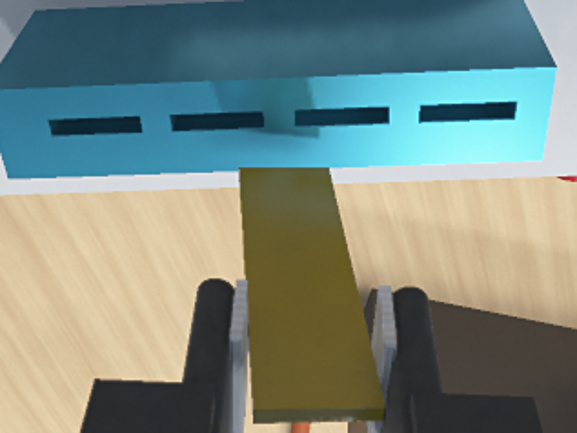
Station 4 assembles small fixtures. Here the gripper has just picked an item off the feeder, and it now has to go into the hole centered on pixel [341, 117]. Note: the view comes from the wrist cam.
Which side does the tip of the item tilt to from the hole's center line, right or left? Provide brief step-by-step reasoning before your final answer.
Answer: Tip at [283, 173]
50 mm back along its center line: [303, 305]
If it were straight, that would be at [275, 316]
The difference has a component of 27.4 px right
At about 5.79 px/mm, that's 27.4 / 5.79 = 4.7 mm
Its tail end leans asin(4.7 / 50) = 5° that way, so its tip points left
Final answer: Left

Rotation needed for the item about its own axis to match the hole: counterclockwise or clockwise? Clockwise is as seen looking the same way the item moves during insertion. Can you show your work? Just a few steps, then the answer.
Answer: Across its tip, its midline runs from [238, 173] to [328, 173]
Matched to the hole, that would run from [238, 176] to [328, 169]
So it's rolled about 5° clockwise
Final answer: Counterclockwise

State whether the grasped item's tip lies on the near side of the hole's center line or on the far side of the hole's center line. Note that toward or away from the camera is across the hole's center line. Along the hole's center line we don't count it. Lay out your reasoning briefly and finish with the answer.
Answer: Tip at [283, 173], hole at [341, 117]
Gap along the axis ≈ 9.1 mm
Pushed straight in, it lands at [284, 152]
Its miss has a component of 35.6 px to the far side
Scale that way ≈ 4.2 px/mm
Offset = 35.6 / 4.2 = 8.5 mm
Final answer: Far side

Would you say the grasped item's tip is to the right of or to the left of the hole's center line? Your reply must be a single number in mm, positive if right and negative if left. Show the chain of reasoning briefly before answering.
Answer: Tip at [283, 173], hole at [341, 117]
Gap along the axis ≈ 9.1 mm
Pushed straight in, it lands at [284, 152]
Its miss has a component of 56.3 px left
Scale that way ≈ 4.55 px/mm
Offset = 56.3 / 4.55 = 12.4 mm
Final answer: -12.4

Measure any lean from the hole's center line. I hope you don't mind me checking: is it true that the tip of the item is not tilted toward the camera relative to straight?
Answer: Yes

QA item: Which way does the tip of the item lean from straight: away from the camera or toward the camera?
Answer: The tip leans 3° away from the camera.

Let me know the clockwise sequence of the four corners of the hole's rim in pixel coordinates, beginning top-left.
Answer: [294, 110], [388, 107], [388, 123], [294, 127]

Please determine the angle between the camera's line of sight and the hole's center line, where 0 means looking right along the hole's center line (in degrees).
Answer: 26°

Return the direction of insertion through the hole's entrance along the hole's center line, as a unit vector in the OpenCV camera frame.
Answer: [0.03, -0.67, 0.75]

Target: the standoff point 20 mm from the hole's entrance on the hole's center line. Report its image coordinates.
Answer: [343, 162]

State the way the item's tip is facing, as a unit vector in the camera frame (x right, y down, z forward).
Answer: [-0.07, -0.63, 0.77]

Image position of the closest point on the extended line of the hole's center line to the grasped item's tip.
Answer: [342, 136]

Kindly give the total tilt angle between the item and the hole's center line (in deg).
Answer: 6°
